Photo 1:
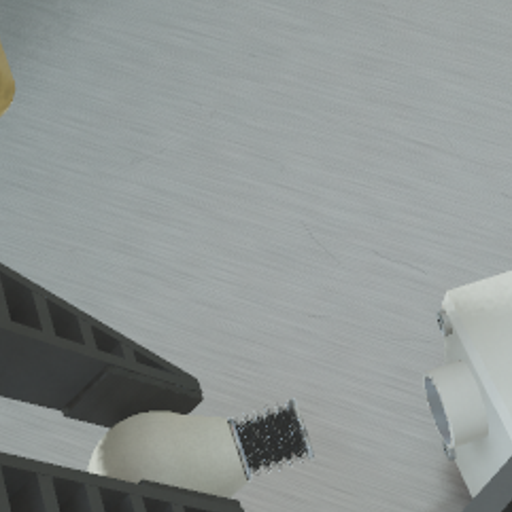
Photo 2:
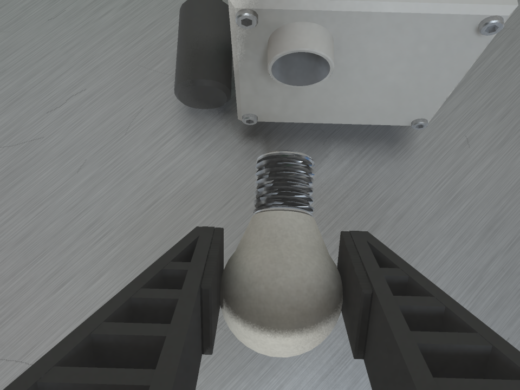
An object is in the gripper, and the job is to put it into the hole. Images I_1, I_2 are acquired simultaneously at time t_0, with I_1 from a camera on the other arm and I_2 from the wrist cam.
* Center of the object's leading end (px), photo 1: (304, 428)
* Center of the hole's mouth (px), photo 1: (437, 410)
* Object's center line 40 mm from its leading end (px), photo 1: (143, 481)
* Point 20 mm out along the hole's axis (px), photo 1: (363, 436)
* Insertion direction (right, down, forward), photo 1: [0.91, -0.31, 0.28]
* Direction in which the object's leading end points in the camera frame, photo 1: [0.92, -0.31, 0.25]
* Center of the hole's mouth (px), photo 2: (300, 70)
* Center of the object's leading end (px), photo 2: (285, 161)
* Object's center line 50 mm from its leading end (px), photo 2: (278, 346)
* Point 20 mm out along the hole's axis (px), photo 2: (300, 126)
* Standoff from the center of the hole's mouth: 33.5 mm
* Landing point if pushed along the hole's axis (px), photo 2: (286, 60)
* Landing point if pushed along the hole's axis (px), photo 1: (430, 385)

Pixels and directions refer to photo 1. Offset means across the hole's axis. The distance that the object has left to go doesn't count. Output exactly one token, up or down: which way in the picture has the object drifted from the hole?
up

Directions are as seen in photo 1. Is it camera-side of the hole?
Yes.

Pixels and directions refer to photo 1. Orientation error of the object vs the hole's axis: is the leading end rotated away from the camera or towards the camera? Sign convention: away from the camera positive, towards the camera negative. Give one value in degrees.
-2
